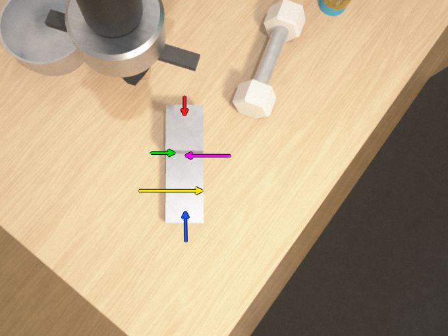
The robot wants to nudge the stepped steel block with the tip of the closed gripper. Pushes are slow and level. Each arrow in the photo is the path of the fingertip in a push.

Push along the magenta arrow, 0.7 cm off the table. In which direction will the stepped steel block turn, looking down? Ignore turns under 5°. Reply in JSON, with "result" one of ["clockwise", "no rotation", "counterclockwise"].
{"result": "no rotation"}
